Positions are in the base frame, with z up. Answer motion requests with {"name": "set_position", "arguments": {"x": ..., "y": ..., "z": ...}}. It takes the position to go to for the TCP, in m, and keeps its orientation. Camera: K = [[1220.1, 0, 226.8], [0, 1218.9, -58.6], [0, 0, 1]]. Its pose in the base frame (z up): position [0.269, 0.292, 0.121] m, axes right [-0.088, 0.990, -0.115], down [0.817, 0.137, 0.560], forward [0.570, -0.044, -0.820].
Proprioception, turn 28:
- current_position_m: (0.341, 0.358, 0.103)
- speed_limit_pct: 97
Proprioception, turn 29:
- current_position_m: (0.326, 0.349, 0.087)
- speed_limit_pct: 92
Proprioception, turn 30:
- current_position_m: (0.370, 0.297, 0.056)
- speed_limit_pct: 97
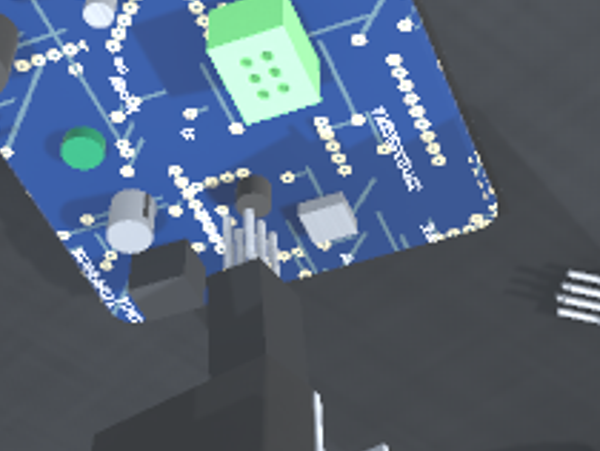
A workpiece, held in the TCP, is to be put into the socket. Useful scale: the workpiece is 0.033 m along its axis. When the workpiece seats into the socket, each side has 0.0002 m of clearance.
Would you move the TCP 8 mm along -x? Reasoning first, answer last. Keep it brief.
Now at (0.370, 0.297, 0.056)
Move by (-0.008, 0.000, 0.000)
x: 0.370 - 0.008 = 0.362
y: 0.297 + 0.000 = 0.297
z: 0.056 + 0.000 = 0.056
So: {"name": "set_position", "arguments": {"x": 0.362, "y": 0.297, "z": 0.056}}
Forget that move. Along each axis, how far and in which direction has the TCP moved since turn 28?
(0.029, -0.061, -0.047)
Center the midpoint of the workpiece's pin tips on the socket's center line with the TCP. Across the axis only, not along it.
{"name": "set_position", "arguments": {"x": 0.365, "y": 0.298, "z": 0.056}}
